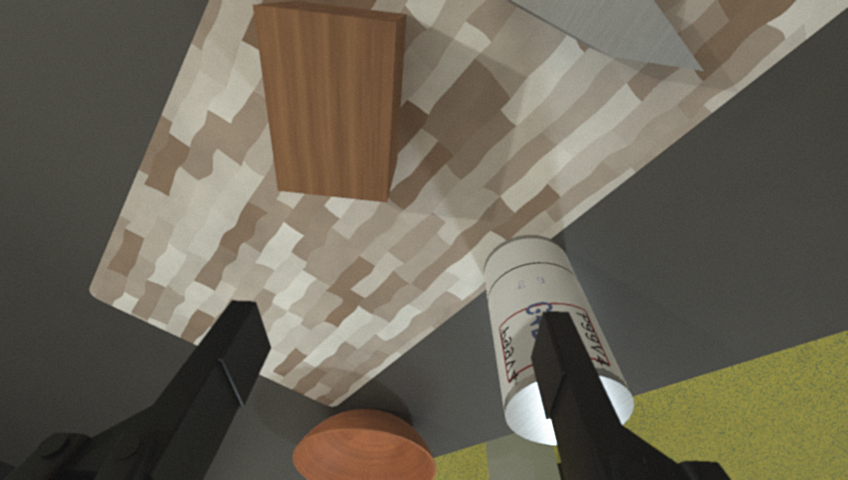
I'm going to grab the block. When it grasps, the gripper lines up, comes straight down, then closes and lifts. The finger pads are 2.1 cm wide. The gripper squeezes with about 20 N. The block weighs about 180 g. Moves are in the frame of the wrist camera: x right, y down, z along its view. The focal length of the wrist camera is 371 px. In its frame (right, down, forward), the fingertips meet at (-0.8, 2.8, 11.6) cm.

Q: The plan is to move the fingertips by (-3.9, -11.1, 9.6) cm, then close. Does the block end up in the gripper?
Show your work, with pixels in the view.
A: Open fingertips: (269, 92) and (417, 95)
Their height above the table: 1.6 cm
Way in: clear.
The fingers overlap it by 4.0 cm from their tips.
Width at the pads: 6.1 cm
Once gripped, the pads press on it about 5° from head-on.
Weight: about 180 g
Center of mass: (342, 102), 0.2 cm horizontally from the middle of where it's gripped
The pads can hold that.
Answer: Yes

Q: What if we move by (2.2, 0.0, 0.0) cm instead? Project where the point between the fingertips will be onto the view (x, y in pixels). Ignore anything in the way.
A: (468, 330)

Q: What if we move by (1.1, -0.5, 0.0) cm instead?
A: (435, 315)

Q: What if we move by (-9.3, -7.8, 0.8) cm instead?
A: (123, 92)

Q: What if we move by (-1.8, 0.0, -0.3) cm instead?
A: (339, 332)

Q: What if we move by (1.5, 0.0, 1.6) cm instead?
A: (443, 319)

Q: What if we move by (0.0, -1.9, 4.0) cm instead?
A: (405, 261)

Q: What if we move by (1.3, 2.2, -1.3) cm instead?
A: (442, 421)

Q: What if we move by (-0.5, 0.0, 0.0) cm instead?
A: (383, 330)
